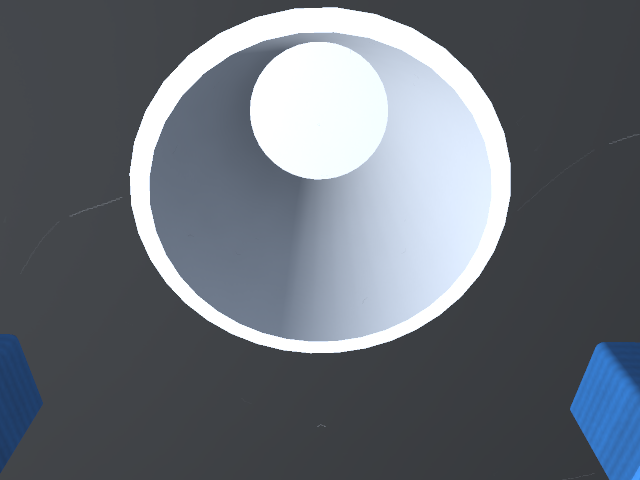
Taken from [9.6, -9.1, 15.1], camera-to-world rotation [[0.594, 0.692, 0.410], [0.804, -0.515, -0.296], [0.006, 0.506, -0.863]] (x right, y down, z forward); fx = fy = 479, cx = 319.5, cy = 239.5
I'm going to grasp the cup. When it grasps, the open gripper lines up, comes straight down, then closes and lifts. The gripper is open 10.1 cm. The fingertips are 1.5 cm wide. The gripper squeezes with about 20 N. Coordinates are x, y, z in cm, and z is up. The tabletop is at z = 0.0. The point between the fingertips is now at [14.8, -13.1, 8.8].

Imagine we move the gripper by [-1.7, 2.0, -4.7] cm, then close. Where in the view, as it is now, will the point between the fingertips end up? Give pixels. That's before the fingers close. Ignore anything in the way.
[335, 152]

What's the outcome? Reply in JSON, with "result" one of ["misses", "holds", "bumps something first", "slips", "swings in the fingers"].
{"result": "holds"}
